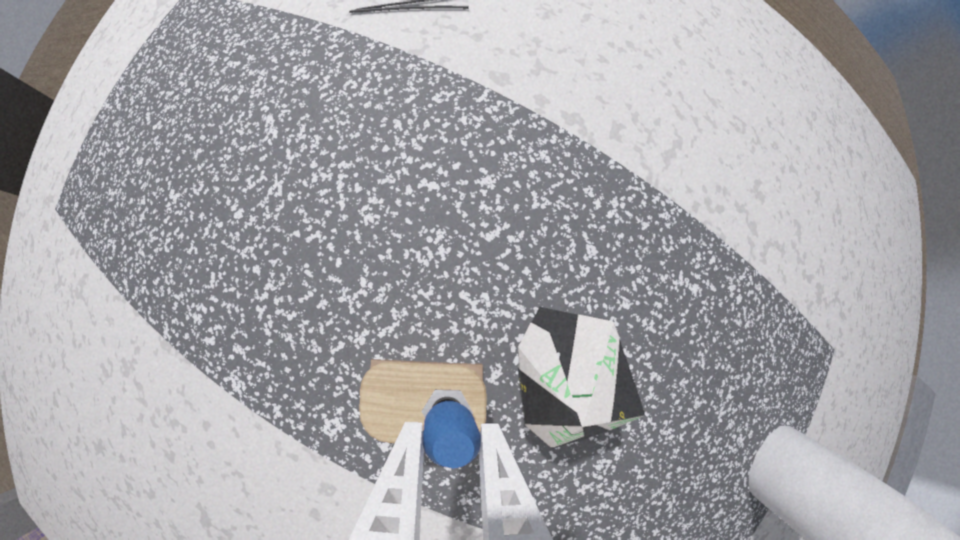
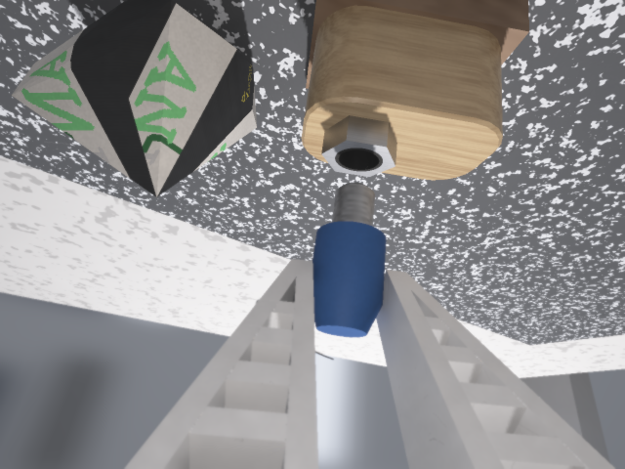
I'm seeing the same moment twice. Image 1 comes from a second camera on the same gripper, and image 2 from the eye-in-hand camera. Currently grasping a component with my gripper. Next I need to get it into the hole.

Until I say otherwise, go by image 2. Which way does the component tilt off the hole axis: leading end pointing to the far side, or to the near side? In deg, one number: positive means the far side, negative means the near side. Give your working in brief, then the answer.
Leading end at [355, 190]
30 mm back along its center line: [344, 300]
If it were straight, that would be at [343, 304]
The difference has a component of 2.3 px to the near side
At about 0.47 px/mm, that's 2.3 / 0.47 = 4.9 mm
Its back end leans asin(4.9 / 30) = 9° that way, so its leading end points to the far side
=> 9
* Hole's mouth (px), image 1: [447, 412]
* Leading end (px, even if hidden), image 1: [447, 414]
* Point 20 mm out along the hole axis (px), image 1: [448, 418]
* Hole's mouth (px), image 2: [358, 160]
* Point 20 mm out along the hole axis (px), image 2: [351, 230]
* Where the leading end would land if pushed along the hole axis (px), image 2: [358, 160]
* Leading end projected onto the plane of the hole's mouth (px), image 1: [447, 412]

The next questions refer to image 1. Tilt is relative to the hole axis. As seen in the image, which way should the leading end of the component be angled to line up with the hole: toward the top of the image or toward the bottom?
bottom

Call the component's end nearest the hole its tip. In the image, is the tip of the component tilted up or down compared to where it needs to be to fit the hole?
up

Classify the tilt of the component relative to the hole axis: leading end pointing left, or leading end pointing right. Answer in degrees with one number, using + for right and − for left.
-1
